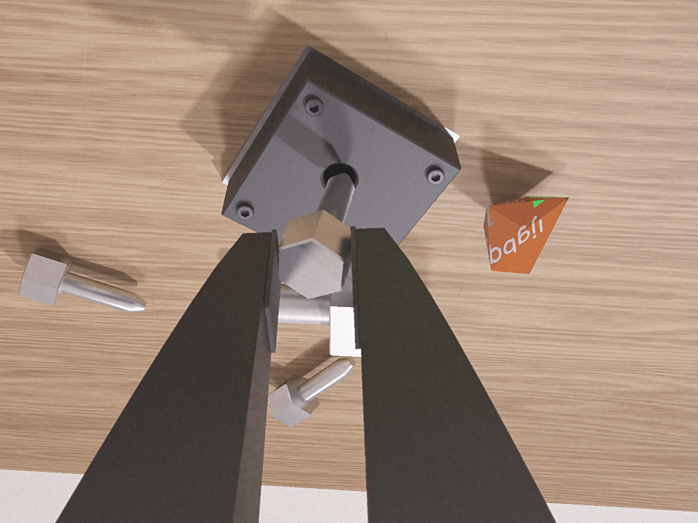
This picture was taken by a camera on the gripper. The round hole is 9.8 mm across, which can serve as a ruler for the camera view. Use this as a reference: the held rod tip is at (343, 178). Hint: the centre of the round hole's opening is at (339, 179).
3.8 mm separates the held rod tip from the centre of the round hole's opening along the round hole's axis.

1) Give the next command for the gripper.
Swing the held rod's rear end 11° right, pivoting on its leading end. Shift the held rod 1.2 mm left and 2.4 mm to the far side. Then slide it straight in.
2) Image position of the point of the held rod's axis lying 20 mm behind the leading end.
(329, 217)
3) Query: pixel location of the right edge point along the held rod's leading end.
(350, 179)
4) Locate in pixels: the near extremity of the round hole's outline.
(339, 164)
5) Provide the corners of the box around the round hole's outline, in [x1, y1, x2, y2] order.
[322, 164, 356, 193]
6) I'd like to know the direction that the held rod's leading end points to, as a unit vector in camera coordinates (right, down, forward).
[0.18, -0.60, 0.78]
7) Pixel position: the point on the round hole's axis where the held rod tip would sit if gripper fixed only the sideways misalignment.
(339, 185)
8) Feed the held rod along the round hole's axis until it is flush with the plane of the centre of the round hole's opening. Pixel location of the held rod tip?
(343, 172)
